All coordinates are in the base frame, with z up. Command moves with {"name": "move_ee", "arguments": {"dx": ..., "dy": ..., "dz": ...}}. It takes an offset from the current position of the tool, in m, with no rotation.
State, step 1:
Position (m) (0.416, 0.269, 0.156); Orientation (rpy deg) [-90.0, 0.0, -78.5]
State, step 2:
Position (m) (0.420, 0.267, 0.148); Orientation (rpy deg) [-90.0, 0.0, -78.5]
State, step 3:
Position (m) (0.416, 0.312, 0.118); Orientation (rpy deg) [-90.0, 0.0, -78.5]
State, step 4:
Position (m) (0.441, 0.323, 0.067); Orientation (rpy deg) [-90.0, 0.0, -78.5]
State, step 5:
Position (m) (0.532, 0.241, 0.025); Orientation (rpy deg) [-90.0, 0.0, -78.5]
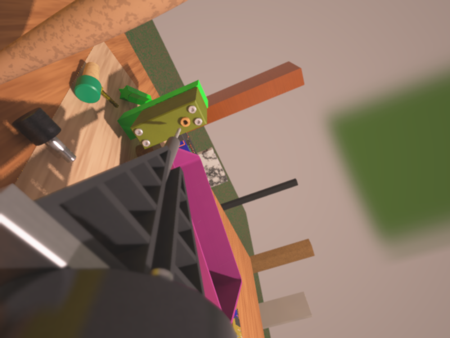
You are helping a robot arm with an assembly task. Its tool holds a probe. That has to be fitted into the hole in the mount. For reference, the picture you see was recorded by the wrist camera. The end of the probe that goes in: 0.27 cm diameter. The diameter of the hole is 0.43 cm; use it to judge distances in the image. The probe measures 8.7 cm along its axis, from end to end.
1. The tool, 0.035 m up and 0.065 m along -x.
{"name": "move_ee", "arguments": {"dx": -0.065, "dy": 0.000, "dz": 0.035}}

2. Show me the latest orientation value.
[-90.0, 0.0, -78.5]

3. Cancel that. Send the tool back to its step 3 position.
{"name": "move_ee", "arguments": {"dx": -0.116, "dy": 0.071, "dz": 0.093}}
